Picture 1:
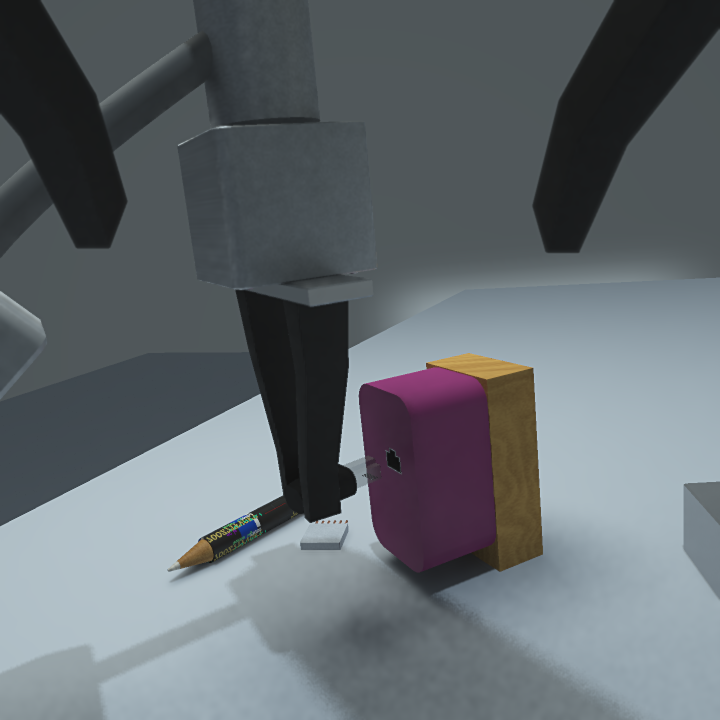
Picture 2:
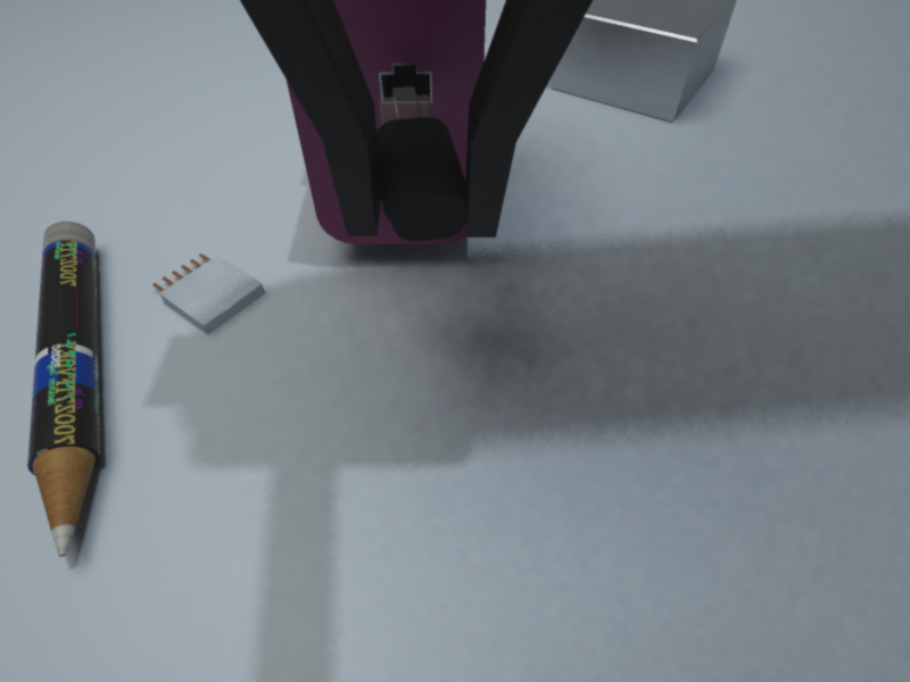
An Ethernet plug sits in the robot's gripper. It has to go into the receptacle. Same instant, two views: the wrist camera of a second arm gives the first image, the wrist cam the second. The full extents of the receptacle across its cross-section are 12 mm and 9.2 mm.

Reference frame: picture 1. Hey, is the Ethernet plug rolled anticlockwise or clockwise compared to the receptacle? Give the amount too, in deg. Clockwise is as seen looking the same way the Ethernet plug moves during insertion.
clockwise, 1 degree
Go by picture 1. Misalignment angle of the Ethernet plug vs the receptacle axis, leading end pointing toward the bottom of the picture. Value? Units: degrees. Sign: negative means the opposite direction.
-5
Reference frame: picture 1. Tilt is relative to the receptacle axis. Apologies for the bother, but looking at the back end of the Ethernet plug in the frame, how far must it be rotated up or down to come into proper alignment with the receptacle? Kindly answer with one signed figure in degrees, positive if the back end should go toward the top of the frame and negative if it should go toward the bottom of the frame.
+5°
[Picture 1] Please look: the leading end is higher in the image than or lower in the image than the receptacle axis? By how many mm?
0.0 mm
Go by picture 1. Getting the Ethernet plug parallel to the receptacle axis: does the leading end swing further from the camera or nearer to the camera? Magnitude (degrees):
nearer, 8 degrees
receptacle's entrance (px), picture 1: (393, 462)
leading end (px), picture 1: (373, 468)
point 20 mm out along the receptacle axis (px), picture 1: (354, 473)
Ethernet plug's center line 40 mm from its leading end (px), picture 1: (297, 498)
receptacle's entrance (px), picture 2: (406, 87)
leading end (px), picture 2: (404, 109)
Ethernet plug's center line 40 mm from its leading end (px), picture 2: (428, 212)
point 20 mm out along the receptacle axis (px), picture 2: (402, 129)
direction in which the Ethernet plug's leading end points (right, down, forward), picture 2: [-0.17, -0.75, 0.64]
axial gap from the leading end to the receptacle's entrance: 10.6 mm
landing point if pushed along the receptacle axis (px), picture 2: (406, 87)
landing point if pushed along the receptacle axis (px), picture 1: (393, 462)
